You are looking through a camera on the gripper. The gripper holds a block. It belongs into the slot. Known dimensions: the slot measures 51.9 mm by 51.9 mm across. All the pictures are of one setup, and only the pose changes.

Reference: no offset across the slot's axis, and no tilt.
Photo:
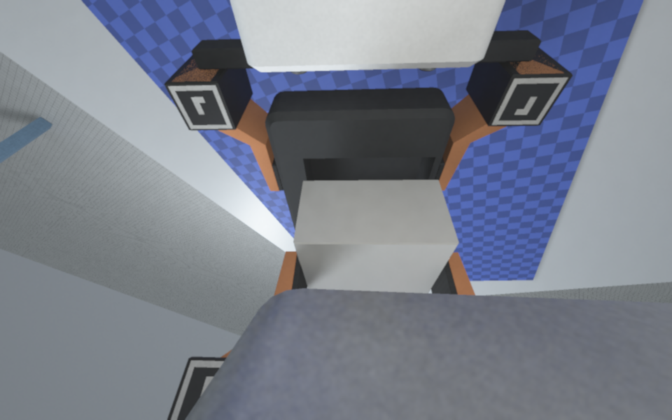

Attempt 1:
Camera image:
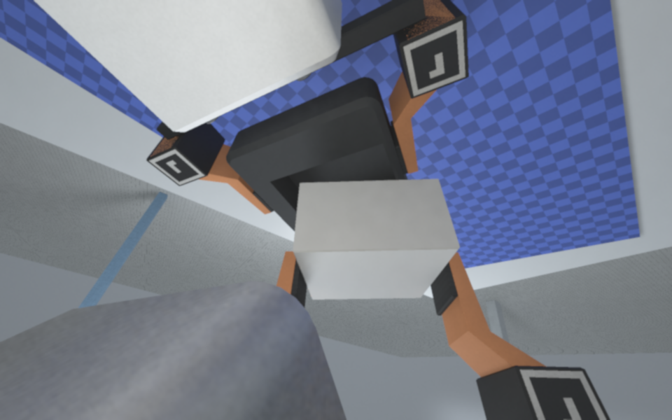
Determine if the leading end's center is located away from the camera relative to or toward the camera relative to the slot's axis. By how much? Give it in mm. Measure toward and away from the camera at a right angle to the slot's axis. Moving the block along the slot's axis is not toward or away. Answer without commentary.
toward, 4 mm

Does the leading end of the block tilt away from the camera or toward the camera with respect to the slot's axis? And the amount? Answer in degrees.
toward, 5 degrees

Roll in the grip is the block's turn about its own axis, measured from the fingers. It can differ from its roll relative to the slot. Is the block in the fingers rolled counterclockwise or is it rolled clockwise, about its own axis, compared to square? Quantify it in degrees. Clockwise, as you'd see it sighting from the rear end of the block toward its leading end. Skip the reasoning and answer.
0 degrees
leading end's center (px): (364, 218)
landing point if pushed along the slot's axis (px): (363, 196)
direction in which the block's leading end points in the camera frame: [0.00, -0.82, 0.58]
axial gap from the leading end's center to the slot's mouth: 13 mm

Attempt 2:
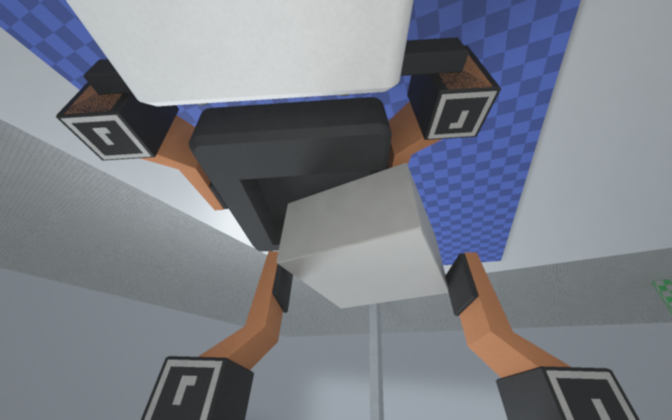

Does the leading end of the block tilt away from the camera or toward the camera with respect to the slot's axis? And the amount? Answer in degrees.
away, 4 degrees

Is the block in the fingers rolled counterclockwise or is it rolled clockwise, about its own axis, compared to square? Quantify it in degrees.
counterclockwise, 25 degrees
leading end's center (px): (366, 220)
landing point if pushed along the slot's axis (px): (365, 211)
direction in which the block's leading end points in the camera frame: [0.03, -0.77, 0.64]
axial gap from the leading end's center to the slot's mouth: 5 mm

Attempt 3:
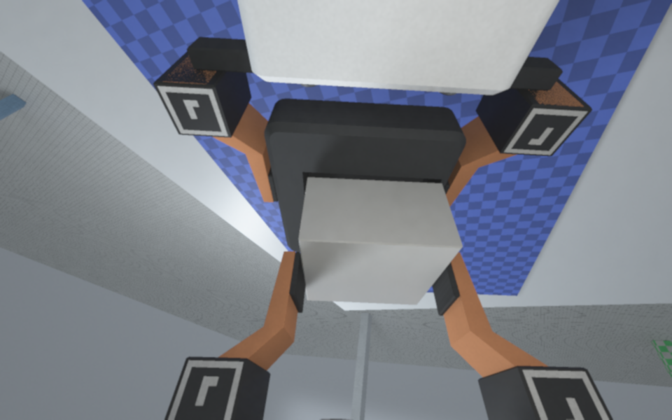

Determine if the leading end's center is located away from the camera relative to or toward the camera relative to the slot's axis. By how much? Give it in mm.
toward, 1 mm

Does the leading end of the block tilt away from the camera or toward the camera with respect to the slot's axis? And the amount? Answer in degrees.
0 degrees

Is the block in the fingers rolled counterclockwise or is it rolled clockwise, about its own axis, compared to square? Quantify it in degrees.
clockwise, 4 degrees
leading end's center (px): (366, 220)
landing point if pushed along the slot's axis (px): (366, 217)
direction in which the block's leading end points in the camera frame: [0.03, -0.77, 0.64]
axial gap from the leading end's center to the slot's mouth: 1 mm

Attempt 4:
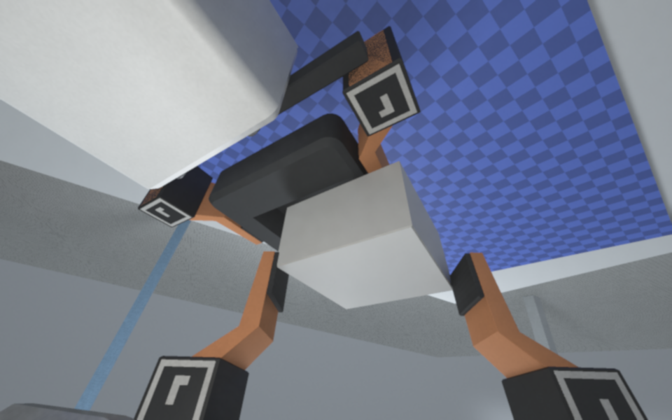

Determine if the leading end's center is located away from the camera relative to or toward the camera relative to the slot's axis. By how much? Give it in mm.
toward, 11 mm

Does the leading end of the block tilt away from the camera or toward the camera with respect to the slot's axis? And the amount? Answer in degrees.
0 degrees

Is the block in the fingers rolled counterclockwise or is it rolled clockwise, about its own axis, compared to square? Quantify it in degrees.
counterclockwise, 30 degrees
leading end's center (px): (366, 220)
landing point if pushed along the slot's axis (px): (366, 216)
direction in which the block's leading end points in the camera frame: [0.03, -0.77, 0.64]
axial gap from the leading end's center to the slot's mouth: 2 mm

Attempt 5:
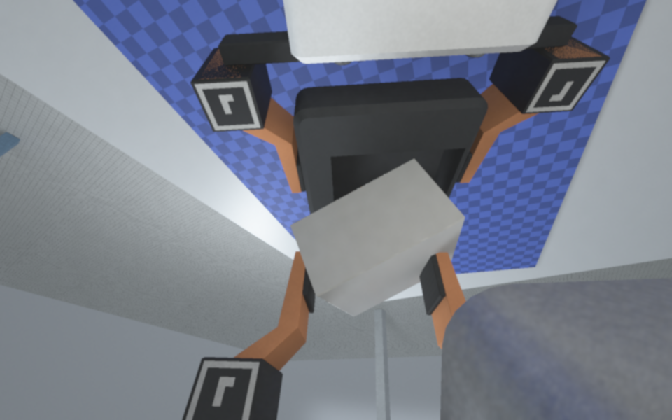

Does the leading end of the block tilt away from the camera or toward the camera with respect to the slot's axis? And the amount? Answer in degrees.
toward, 9 degrees

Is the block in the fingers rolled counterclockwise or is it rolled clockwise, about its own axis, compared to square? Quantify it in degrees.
counterclockwise, 15 degrees
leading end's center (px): (364, 221)
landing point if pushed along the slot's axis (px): (361, 201)
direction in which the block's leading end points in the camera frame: [-0.38, -0.74, 0.55]
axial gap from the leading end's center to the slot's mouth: 12 mm

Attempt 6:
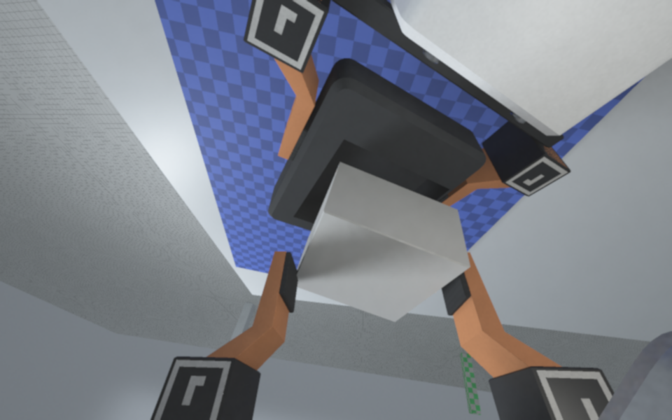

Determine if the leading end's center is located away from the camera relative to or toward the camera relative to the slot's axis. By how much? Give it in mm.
away, 4 mm

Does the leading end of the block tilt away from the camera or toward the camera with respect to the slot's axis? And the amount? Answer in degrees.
away, 9 degrees

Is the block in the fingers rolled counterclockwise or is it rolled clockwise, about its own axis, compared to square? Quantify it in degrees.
clockwise, 21 degrees
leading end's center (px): (373, 225)
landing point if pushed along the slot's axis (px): (372, 209)
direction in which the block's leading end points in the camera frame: [0.19, -0.67, 0.72]
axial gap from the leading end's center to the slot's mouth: 9 mm

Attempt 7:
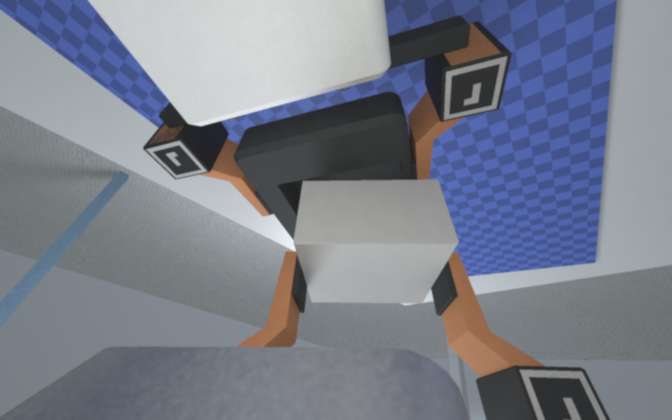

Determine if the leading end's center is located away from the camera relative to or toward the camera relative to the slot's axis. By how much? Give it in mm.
toward, 4 mm

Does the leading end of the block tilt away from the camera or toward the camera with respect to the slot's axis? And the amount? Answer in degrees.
0 degrees

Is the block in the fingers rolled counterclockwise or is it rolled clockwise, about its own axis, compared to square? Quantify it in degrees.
0 degrees
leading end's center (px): (366, 220)
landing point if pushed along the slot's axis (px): (365, 207)
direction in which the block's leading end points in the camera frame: [0.03, -0.77, 0.64]
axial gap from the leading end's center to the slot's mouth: 8 mm
